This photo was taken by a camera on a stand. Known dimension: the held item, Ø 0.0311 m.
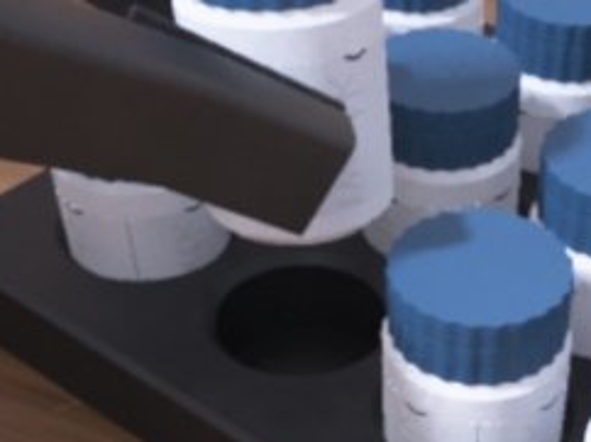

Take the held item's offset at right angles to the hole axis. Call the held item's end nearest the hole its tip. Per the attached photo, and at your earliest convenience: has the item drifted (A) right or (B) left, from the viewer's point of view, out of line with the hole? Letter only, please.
A

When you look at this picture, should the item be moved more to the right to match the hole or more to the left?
left

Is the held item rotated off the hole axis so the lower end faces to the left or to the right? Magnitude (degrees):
2° right

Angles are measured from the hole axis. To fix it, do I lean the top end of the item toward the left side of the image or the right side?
Right side

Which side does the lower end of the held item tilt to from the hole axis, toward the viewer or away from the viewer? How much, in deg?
9° toward

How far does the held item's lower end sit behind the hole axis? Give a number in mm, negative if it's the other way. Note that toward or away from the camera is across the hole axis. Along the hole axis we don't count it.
-4.1
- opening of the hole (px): (301, 310)
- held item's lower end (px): (301, 205)
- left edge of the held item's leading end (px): (220, 211)
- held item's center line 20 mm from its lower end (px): (288, 87)
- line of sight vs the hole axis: 51°
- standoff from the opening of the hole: 25.6 mm
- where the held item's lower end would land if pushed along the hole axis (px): (311, 324)
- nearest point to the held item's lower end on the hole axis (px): (290, 191)
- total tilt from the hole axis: 9°
